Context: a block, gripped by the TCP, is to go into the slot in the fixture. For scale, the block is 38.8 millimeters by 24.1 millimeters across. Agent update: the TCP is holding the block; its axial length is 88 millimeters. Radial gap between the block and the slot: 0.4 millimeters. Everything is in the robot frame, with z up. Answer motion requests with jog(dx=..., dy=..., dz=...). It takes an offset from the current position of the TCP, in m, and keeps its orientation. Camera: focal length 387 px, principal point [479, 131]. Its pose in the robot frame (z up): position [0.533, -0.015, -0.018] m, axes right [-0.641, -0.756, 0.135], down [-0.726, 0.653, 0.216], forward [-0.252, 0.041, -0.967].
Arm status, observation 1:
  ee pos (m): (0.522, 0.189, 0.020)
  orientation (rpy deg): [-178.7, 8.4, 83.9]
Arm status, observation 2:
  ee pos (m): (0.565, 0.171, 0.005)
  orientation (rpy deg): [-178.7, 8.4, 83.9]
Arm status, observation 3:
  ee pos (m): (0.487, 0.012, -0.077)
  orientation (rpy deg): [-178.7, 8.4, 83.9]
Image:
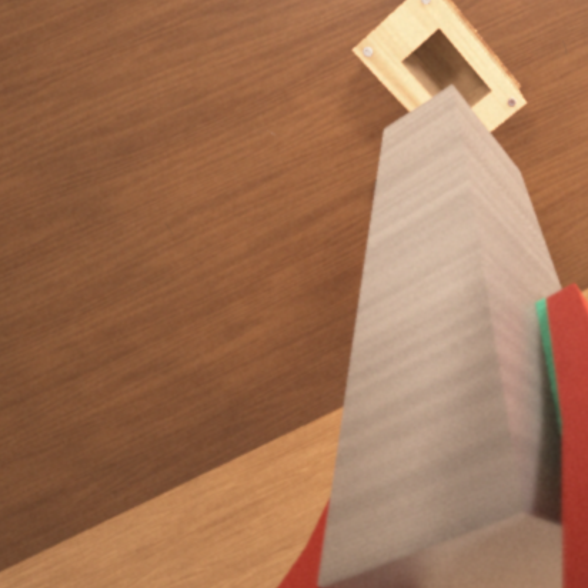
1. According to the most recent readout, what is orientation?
[-178.7, 8.4, 83.9]
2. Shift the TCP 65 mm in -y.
jog(dx=0.000, dy=-0.065, dz=0.000)
